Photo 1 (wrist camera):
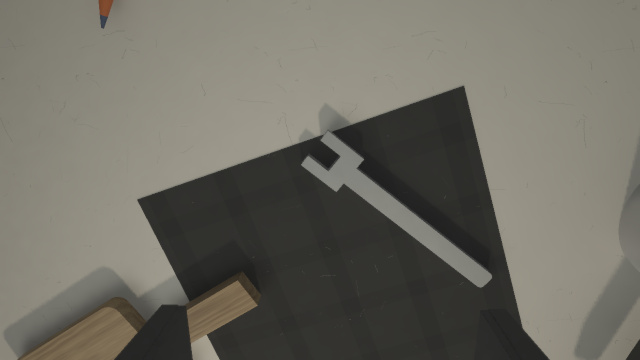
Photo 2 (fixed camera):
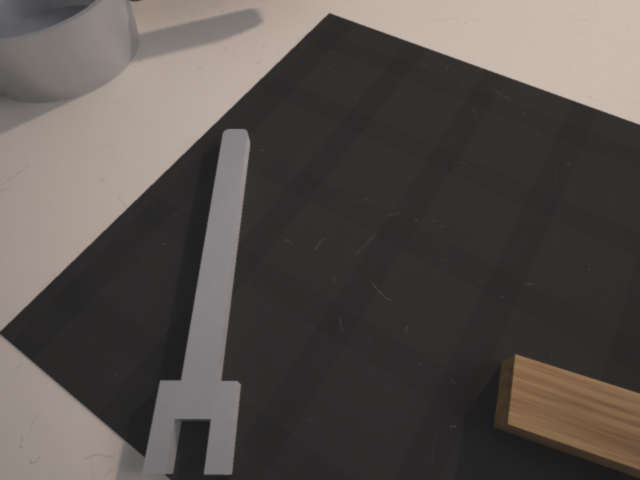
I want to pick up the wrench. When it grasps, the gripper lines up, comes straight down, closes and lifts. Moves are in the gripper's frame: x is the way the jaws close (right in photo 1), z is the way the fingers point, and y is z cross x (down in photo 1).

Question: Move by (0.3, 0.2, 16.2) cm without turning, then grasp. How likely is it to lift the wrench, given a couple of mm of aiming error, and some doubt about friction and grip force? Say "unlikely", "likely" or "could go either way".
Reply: could go either way

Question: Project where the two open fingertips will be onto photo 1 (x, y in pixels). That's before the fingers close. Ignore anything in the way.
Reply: (278, 183) and (393, 184)
